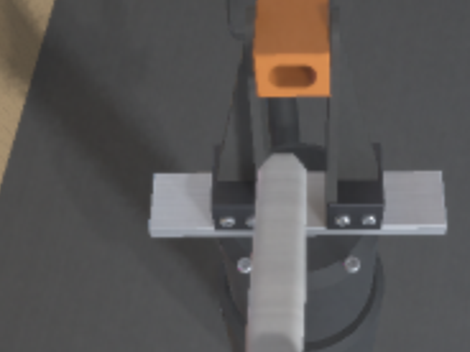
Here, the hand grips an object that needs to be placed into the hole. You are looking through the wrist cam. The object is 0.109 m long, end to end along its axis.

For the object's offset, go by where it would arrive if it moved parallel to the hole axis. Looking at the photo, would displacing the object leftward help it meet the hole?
No

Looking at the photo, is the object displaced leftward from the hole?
Yes

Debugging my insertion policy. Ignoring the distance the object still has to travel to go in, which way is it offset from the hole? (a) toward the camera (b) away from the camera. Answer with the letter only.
a

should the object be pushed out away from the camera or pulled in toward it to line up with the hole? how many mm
pushed out away from the camera, 1.9 mm

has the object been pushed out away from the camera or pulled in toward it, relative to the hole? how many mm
pulled in toward the camera, 1.9 mm
